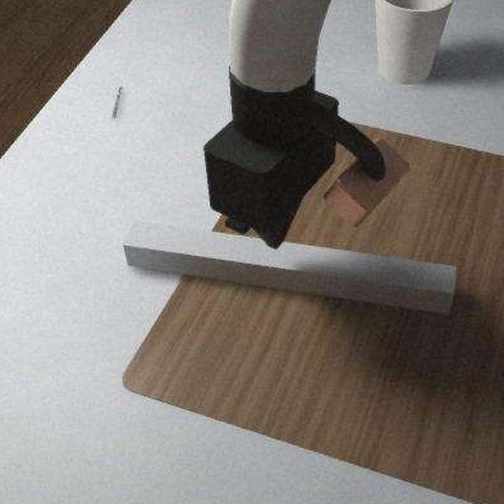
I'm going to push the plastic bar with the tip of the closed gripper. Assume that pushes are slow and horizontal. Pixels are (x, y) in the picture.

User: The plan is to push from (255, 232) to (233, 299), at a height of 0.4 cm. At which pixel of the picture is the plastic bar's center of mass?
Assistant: (287, 266)

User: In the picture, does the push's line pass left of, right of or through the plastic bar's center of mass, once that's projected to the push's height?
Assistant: Left of it

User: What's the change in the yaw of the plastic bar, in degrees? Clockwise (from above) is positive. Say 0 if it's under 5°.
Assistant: -27
